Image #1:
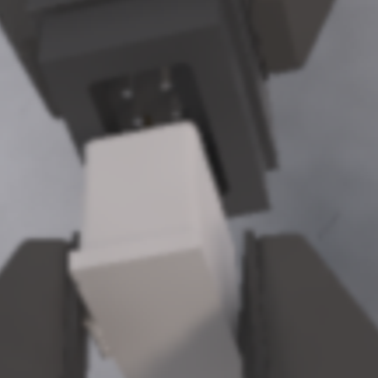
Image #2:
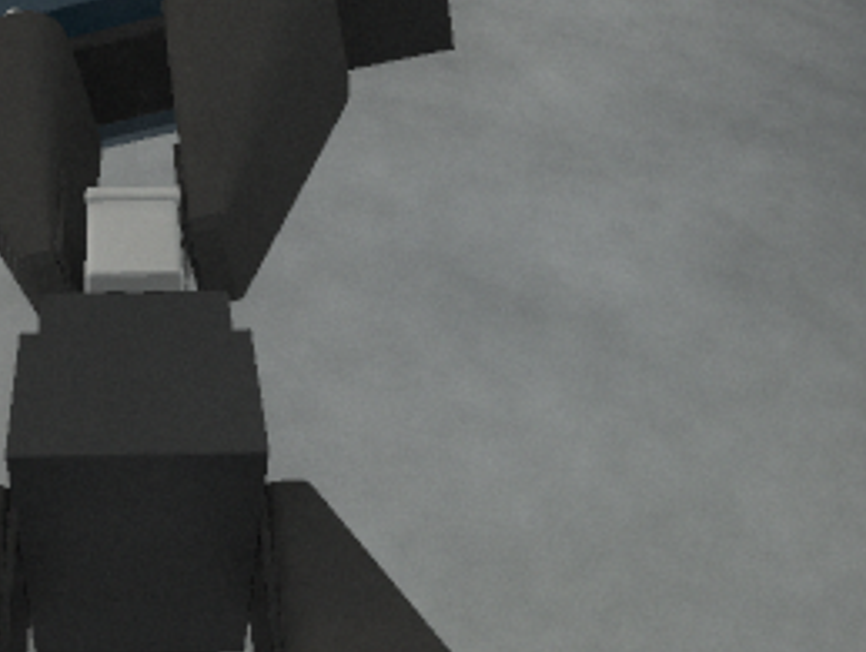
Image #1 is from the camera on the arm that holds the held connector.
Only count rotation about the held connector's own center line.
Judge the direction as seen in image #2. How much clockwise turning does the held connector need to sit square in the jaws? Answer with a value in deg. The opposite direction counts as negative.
-14
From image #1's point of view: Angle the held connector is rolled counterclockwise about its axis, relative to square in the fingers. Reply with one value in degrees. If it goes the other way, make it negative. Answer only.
14
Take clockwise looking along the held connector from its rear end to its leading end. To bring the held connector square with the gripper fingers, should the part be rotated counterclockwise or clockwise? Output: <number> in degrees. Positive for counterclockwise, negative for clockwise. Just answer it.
-14
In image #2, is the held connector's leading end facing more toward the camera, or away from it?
toward
